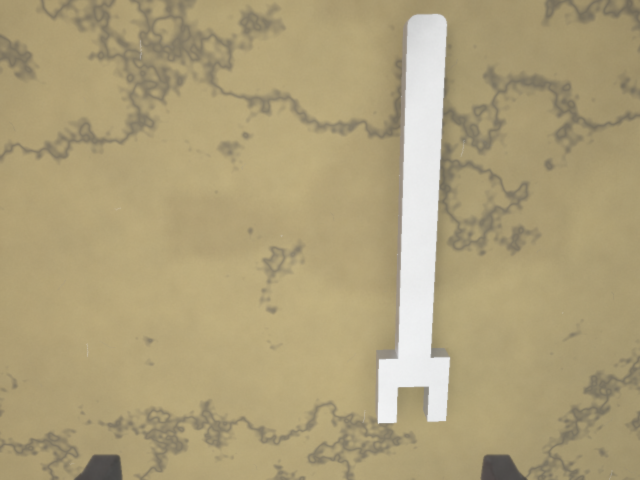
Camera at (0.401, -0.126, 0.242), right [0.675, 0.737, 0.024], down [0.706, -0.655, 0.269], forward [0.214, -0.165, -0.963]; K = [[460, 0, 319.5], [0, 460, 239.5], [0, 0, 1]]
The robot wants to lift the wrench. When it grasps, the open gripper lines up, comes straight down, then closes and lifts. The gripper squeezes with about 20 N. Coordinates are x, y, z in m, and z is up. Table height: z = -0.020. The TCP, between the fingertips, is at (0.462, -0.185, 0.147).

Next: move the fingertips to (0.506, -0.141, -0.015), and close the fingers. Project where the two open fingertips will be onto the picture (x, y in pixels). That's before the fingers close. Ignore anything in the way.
(335, 264) and (484, 266)

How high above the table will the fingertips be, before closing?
0.005 m

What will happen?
It's held firmly, and lifts cleanly.

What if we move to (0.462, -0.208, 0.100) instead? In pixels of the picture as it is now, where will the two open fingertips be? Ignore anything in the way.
(129, 406) and (381, 407)

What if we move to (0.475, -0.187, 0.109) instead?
(190, 409) and (456, 410)

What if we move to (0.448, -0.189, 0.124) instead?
(103, 385) and (412, 387)
